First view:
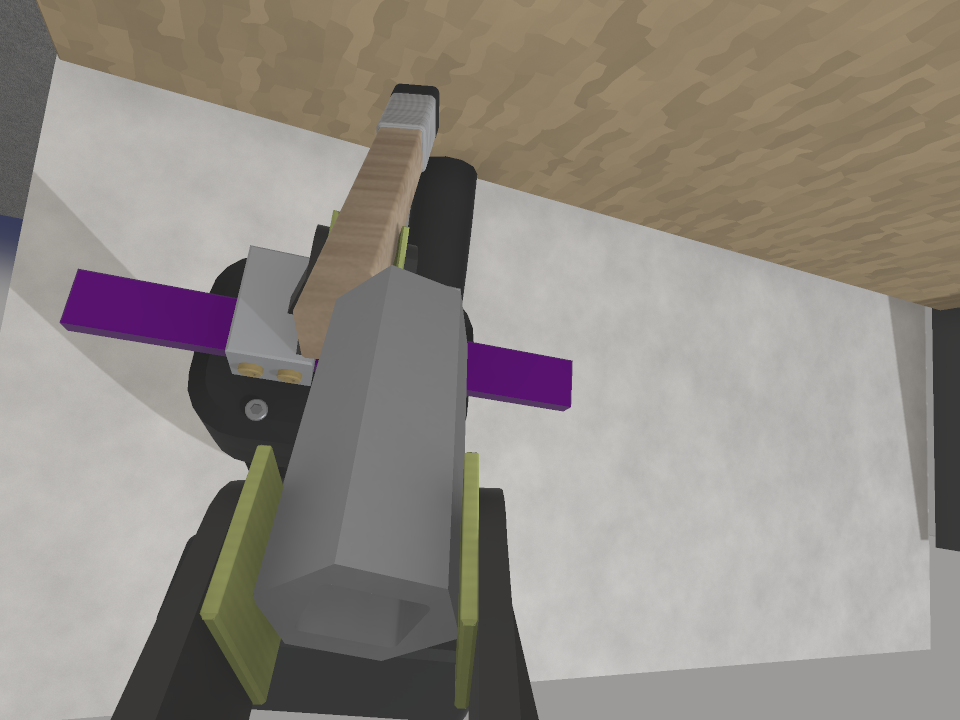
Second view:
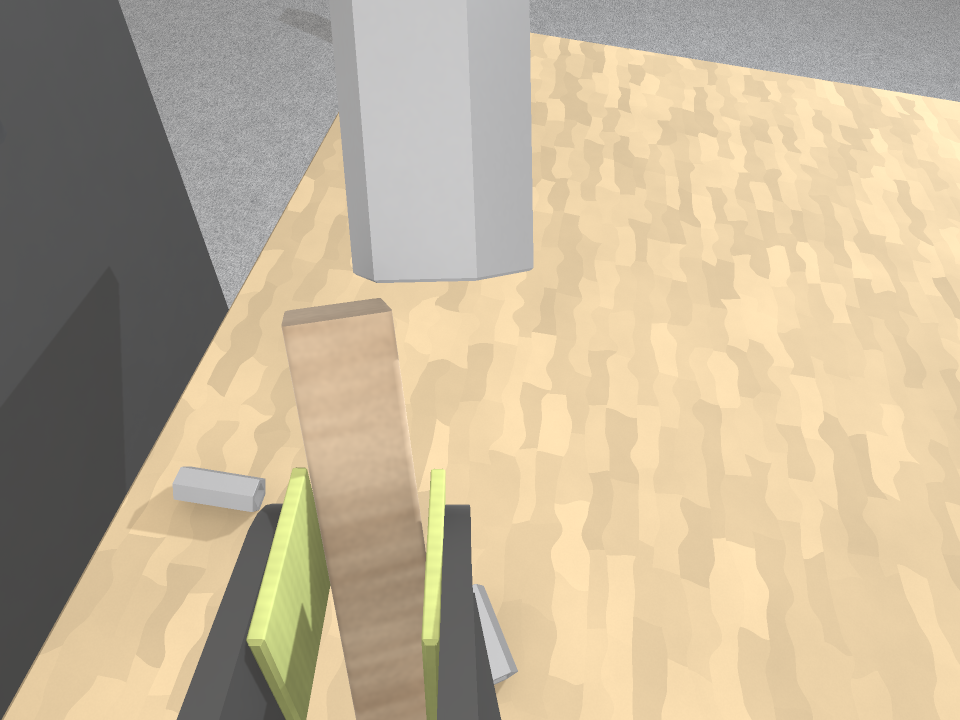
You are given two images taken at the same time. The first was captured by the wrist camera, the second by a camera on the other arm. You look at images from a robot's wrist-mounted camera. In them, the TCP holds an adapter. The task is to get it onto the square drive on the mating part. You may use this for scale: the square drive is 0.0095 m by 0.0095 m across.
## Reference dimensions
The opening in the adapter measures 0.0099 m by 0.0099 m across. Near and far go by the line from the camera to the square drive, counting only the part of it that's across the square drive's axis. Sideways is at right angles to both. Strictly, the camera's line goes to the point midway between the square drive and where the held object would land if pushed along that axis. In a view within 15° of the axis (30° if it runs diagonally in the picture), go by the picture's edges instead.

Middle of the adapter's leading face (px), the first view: (404, 321)
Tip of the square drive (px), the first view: (329, 336)
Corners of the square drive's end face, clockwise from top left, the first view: (292, 308), (358, 313), (364, 362), (302, 357)
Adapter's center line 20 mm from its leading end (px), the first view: (388, 432)
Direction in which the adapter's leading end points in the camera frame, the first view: [0.00, -0.68, 0.73]
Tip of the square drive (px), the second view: (335, 310)
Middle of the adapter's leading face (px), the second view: (441, 272)
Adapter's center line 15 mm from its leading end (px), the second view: (433, 120)
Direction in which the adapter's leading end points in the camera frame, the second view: [0.04, 0.97, 0.25]
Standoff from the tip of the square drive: 1.6 mm
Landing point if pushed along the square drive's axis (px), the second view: (443, 288)
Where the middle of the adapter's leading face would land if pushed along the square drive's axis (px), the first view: (406, 314)
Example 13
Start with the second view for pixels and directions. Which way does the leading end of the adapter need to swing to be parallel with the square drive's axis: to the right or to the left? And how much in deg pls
Right, 4°
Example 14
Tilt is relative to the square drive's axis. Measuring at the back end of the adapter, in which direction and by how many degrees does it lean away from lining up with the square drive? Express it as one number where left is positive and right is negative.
-4°
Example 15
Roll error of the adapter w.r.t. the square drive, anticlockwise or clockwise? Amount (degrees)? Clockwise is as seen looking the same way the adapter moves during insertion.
Clockwise, 23°
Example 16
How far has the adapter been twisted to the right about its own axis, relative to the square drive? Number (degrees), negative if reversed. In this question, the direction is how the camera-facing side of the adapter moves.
-23
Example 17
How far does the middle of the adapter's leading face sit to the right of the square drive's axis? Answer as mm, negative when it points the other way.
10.8
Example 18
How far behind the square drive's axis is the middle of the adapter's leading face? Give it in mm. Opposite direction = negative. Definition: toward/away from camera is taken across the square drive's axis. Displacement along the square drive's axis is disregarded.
6.6
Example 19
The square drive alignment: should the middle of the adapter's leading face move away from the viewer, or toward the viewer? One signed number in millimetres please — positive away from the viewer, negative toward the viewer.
-6.6
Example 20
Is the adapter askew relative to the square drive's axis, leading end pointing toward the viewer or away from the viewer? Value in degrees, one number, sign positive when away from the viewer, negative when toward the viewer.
0
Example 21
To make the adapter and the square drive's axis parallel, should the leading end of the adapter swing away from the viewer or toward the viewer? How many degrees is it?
0°
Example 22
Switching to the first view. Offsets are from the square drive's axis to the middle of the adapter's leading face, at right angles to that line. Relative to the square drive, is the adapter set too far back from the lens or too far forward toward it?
Too far forward toward the lens, 8.5 mm.
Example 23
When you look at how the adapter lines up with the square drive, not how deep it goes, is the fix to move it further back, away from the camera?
Yes
